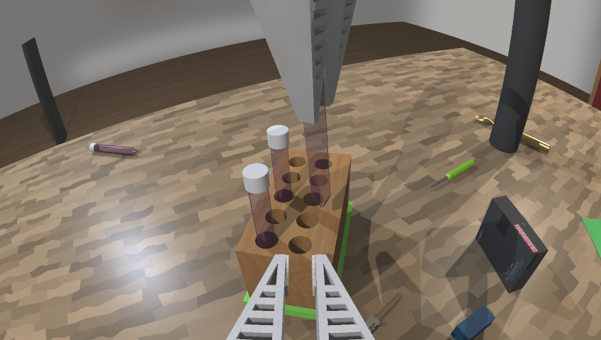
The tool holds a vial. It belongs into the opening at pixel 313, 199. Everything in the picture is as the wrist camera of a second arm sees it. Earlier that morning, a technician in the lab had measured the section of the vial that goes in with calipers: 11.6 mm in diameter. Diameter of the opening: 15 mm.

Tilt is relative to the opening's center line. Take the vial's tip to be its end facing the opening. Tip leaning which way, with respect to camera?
Away from the camera.
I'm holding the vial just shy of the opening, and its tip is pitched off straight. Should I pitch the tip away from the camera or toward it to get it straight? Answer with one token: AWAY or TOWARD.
TOWARD
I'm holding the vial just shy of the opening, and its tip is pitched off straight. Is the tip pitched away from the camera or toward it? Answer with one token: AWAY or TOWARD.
AWAY
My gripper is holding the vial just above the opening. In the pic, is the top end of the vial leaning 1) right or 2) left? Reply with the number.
2
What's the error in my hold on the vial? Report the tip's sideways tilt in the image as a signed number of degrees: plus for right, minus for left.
3.0°
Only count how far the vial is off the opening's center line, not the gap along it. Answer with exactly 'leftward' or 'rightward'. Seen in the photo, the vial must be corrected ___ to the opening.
leftward
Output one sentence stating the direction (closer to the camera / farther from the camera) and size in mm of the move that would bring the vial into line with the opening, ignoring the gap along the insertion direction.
Move it 25.4 mm farther from the camera.
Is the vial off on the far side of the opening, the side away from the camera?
No
